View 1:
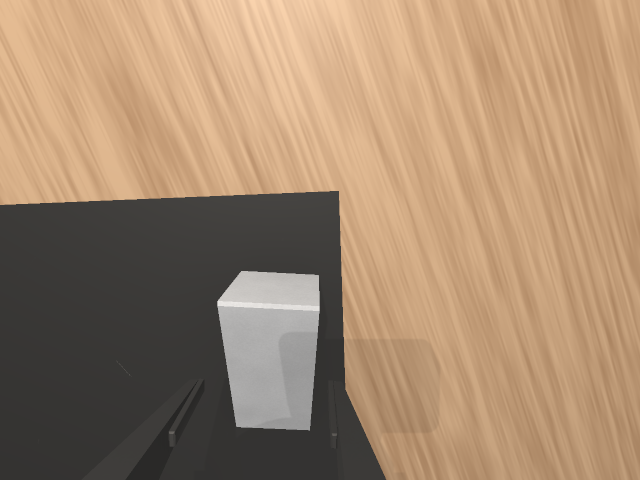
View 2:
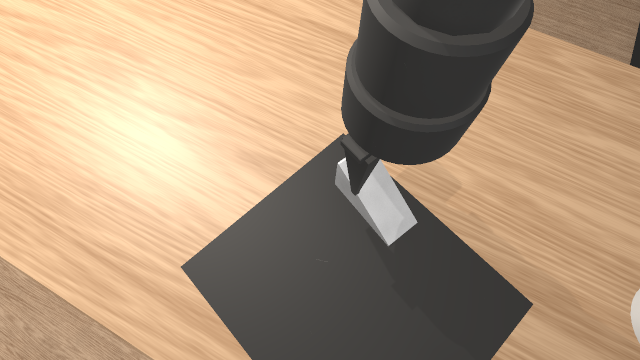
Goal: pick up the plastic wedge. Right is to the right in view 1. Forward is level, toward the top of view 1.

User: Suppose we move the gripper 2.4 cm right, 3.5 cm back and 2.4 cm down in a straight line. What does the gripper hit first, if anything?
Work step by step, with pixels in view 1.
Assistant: Path of the gripper's tip: (266, 385) to (324, 426)
Height above the table: 5.2 cm to 2.8 cm
Nothing is in the way.
Answer: Nothing
